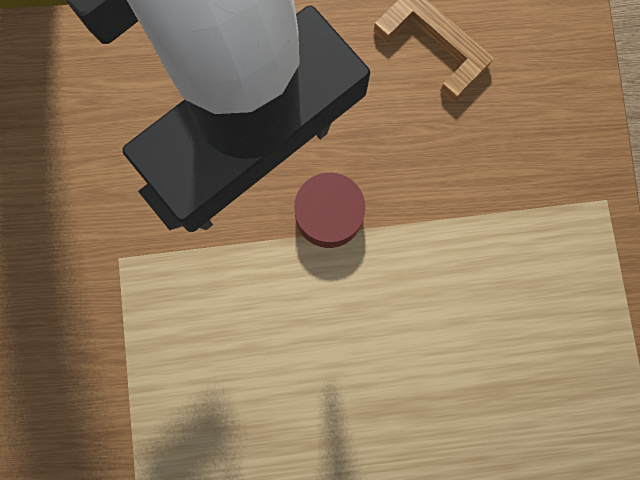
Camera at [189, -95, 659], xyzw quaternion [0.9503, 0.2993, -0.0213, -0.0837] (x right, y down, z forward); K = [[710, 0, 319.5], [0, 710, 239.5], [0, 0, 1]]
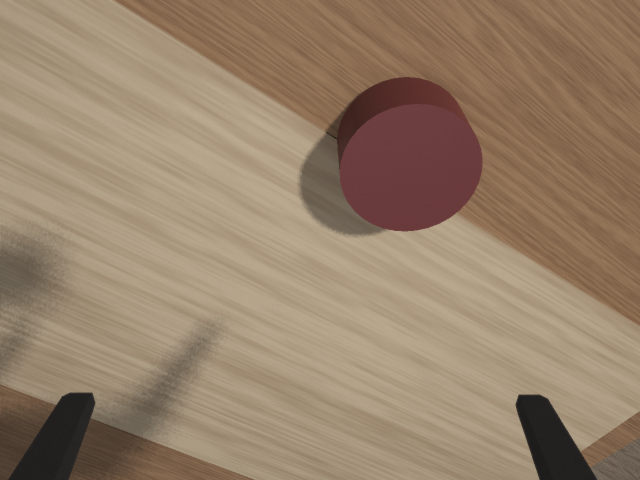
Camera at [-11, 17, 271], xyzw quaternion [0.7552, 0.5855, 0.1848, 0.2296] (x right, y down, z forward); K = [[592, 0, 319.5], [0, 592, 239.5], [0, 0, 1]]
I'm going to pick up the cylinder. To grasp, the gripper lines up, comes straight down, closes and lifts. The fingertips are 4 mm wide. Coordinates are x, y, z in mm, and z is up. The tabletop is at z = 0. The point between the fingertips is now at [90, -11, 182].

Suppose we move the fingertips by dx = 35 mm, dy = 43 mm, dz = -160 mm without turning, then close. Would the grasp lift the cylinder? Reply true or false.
true

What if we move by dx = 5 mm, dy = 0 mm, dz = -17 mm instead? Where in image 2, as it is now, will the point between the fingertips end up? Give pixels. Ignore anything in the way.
[313, 357]

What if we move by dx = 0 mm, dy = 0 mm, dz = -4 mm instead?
[307, 384]

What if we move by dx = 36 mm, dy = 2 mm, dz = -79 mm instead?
[339, 294]

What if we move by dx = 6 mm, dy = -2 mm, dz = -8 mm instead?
[304, 392]
